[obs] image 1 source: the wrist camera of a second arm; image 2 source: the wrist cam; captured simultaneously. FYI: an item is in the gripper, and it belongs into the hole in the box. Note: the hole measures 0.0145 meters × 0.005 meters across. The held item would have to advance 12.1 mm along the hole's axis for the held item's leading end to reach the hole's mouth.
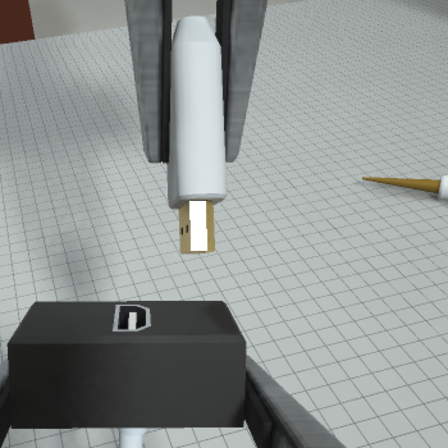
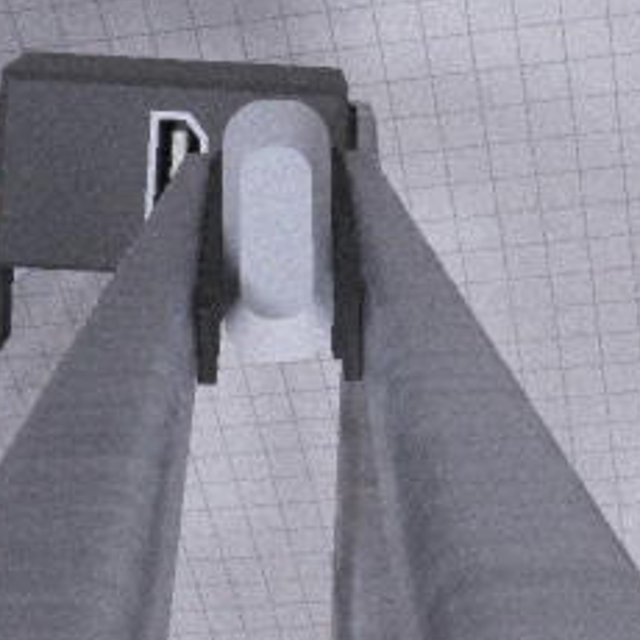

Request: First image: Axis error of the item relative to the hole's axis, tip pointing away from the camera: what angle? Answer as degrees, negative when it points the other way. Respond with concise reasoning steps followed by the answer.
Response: If it were straight, the item would be seen about 79° from end-on
It's seen about 91° from end-on
Its back end leans 91 - 79 = 12° away from the camera, so its tip points toward the camera
Answer: -12
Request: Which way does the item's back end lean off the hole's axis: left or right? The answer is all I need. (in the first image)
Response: left
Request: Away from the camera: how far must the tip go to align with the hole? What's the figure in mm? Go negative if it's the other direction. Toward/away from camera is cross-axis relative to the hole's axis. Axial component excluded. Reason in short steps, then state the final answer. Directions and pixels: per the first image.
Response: The first image: tip at (197, 253), hole at (132, 317)
The second image: tip at (281, 214), hole at (176, 181)
Let g be the gap along the axis, d the offset away from the first image's camera, and s the offset to the right in the first image
s ≈ 12.0 mm
In the first image it looks 11.5 mm out along the axis: 0.95 g + 0.3 d - 0.02 s = 11.5
In the second image it looks 0.1 mm out along the axis: 0.24 g - 0.95 d - 0.19 s = 0.1
Solving: g = 12.2 mm, d = 0.6 mm
Answer: -0.6
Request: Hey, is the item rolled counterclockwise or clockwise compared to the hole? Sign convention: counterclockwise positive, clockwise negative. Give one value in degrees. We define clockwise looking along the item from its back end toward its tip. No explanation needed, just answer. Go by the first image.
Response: 4
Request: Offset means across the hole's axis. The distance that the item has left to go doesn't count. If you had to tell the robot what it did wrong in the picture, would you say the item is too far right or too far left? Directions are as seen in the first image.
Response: I'd say it's too far right.
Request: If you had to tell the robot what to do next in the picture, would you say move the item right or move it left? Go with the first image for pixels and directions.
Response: I'd say move it left.
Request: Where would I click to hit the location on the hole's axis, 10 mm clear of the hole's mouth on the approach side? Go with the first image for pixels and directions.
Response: (132, 264)
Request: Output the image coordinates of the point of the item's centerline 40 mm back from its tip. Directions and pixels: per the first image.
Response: (189, 38)
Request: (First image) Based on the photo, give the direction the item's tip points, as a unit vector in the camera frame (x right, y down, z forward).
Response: [0.03, 1.00, -0.04]
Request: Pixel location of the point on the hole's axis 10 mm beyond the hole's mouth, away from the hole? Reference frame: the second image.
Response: (169, 203)
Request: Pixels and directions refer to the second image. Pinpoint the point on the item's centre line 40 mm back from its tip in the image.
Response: (276, 230)
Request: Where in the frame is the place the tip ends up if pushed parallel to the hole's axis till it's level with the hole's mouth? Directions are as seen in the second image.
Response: (280, 187)
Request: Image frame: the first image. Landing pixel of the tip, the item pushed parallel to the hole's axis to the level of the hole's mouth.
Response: (196, 316)
